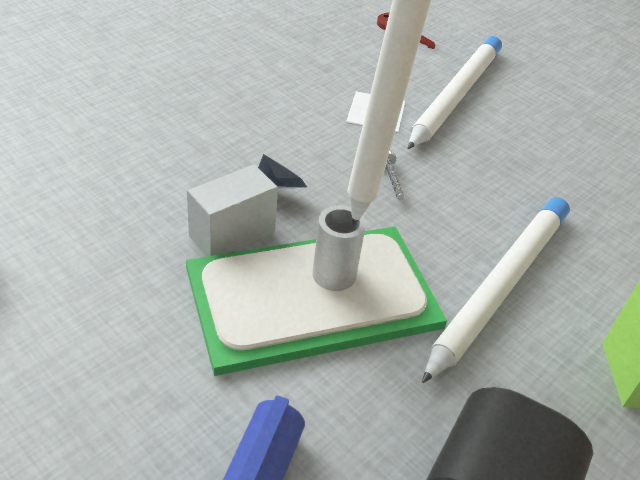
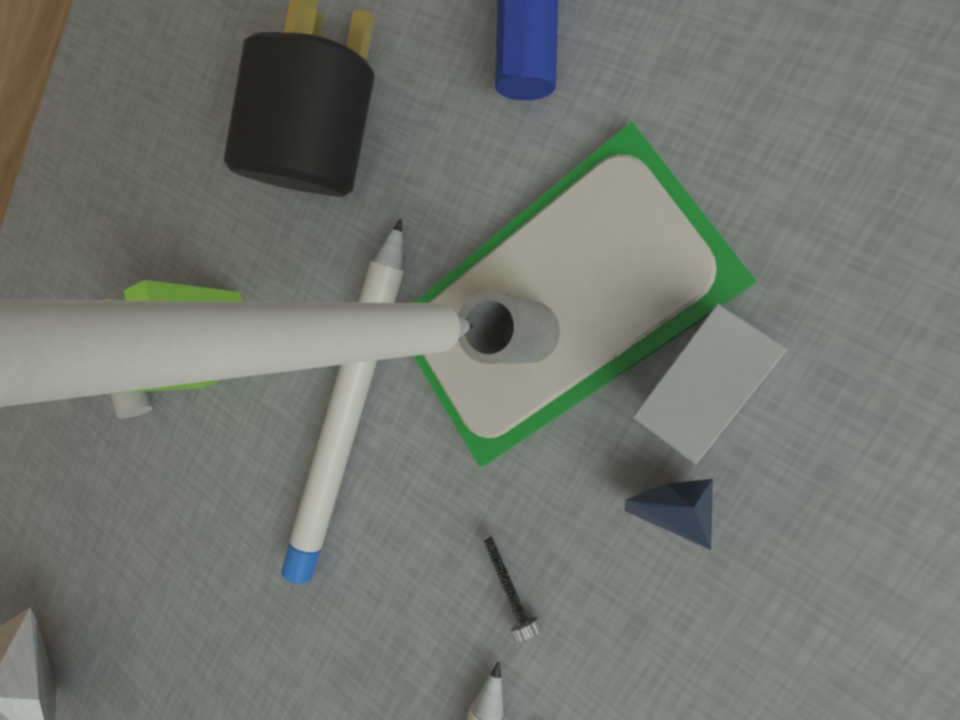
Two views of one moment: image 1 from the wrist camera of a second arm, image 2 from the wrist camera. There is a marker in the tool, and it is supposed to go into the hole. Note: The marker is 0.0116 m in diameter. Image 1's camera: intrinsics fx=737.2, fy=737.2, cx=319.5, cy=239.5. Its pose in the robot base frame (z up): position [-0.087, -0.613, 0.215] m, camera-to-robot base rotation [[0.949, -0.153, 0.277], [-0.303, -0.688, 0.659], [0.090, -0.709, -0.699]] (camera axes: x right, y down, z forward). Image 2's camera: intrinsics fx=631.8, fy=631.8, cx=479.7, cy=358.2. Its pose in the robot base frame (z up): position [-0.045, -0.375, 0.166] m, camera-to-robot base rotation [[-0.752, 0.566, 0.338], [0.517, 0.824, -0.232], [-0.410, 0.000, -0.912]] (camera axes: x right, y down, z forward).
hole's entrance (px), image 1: x=342, y=221
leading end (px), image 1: x=354, y=224
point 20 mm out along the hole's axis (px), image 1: x=348, y=182
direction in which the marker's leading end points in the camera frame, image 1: [-0.16, 0.74, 0.65]
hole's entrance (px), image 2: x=488, y=327
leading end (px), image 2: x=470, y=325
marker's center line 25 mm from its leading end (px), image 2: x=418, y=328
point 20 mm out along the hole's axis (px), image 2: x=454, y=323
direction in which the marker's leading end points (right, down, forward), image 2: [0.46, -0.07, 0.89]
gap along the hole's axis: 0.2 mm
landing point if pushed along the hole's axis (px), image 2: x=471, y=325
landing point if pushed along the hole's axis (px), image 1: x=354, y=225
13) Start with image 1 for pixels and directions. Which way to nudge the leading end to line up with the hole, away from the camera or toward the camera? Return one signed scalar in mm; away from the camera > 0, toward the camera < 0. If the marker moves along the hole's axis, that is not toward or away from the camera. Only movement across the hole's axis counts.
1.2
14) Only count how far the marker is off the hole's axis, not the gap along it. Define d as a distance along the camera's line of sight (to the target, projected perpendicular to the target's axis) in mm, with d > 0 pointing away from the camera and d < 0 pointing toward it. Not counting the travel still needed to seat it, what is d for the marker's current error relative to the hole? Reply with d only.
-1.2
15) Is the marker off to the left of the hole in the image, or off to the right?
It's off to the right.
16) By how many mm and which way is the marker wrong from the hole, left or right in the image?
4.8 mm right
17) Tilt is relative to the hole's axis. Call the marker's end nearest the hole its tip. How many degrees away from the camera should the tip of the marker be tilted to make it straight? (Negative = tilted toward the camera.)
4°
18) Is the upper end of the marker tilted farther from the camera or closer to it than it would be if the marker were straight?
farther
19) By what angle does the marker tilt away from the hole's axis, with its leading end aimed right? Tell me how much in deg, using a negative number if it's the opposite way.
-4
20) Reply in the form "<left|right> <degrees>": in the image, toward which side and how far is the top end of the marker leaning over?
right 4
